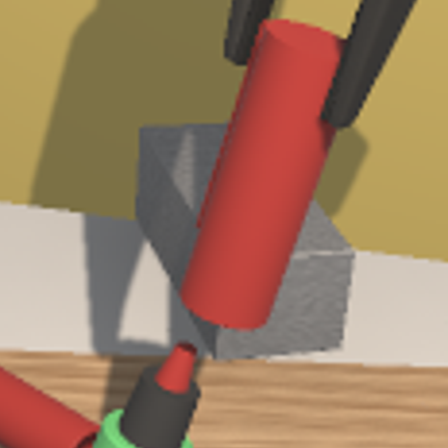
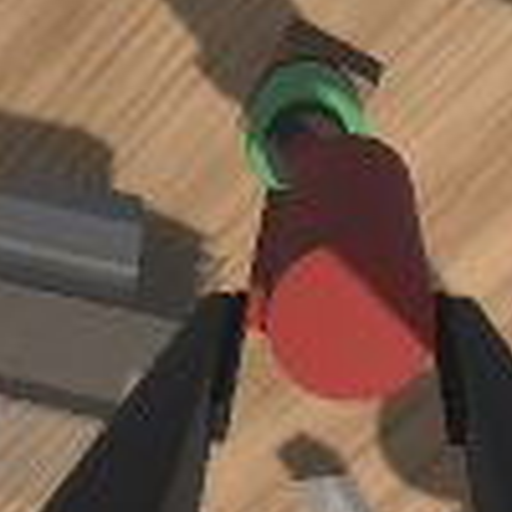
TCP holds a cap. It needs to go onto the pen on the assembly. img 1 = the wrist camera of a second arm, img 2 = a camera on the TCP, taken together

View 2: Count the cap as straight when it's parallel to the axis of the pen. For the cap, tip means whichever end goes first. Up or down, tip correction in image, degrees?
Down 4°
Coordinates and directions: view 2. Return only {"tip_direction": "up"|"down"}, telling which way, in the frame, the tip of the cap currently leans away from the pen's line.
{"tip_direction": "up"}
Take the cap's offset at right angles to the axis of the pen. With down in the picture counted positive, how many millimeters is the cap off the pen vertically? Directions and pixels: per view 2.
2.4 mm
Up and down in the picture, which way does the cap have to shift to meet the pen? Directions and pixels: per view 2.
Up
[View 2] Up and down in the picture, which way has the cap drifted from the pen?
Down
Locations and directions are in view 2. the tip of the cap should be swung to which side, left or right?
left
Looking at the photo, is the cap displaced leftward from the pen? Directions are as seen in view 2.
No
